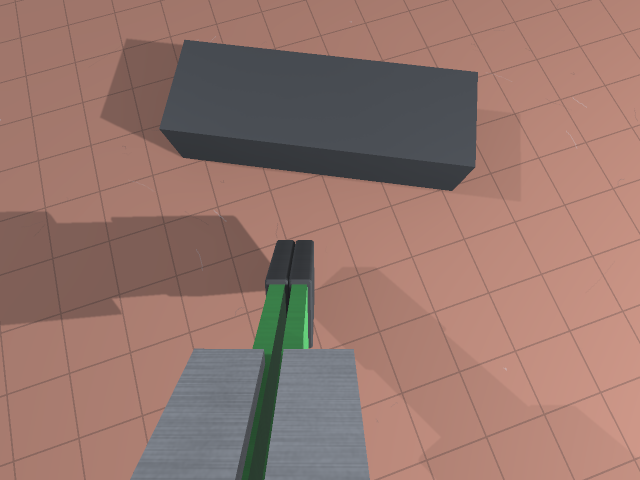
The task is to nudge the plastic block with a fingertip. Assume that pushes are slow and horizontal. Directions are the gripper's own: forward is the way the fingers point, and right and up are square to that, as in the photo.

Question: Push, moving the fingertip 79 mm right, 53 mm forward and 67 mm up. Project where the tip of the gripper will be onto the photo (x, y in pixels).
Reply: [473, 84]

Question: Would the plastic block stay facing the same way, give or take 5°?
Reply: No
